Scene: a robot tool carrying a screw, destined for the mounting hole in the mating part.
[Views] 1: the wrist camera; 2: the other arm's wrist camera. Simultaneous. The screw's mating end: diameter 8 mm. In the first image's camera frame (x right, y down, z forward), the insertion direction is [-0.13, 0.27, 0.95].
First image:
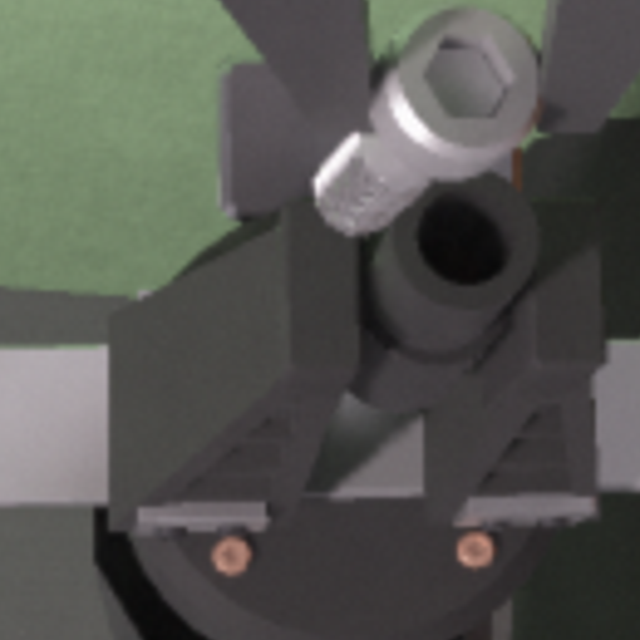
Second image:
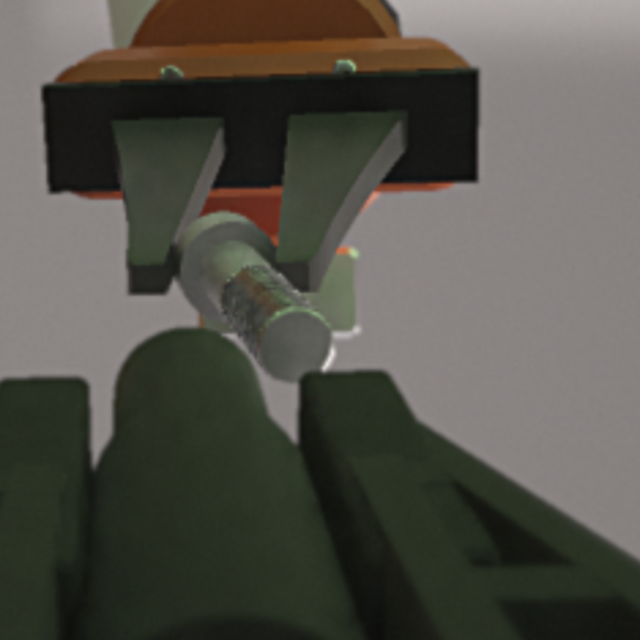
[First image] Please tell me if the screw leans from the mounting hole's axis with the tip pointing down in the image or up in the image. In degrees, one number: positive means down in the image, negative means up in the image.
0
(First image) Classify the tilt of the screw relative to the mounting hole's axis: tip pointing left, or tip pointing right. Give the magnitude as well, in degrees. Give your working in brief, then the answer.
Tip at (355, 193)
30 mm back along its center line: (440, 106)
If it were straight, that would be at (391, 103)
The difference has a component of 49.0 px right
At about 12.86 px/mm, that's 49.0 / 12.86 = 3.8 mm
Its tail end leans asin(3.8 / 30) = 7° that way, so its tip points left
Answer: Left, 7°
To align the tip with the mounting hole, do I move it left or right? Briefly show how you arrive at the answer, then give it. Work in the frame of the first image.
Tip at (355, 193), mounting hole at (466, 237)
Gap along the axis ≈ 6.9 mm
Pushed straight in, it lands at (348, 210)
Its miss has a component of 117.4 px left
Scale that way ≈ 10.74 px/mm
Offset = 117.4 / 10.74 = 10.9 mm
Answer: Right
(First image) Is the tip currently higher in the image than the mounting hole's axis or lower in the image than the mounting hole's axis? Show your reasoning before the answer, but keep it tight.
Tip at (355, 193), mounting hole at (466, 237)
Gap along the axis ≈ 6.9 mm
Pushed straight in, it lands at (348, 210)
Its miss has a component of 23.4 px up in the image
Scale that way ≈ 10.56 px/mm
Offset = 23.4 / 10.56 = 2.2 mm
Answer: Higher
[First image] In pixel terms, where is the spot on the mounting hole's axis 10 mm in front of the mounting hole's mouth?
(481, 213)
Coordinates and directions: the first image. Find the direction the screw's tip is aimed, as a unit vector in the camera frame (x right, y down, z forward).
[-0.26, 0.26, 0.93]
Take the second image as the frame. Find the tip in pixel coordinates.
(296, 346)
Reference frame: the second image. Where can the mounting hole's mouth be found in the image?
(187, 397)
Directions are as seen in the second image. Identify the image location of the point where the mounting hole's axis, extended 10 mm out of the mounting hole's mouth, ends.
(183, 365)
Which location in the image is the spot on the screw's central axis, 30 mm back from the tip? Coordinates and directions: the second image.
(234, 275)
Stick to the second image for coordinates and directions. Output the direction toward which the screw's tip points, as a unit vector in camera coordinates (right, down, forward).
[0.13, 0.24, -0.96]
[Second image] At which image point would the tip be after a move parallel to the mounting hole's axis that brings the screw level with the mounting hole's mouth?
(305, 368)
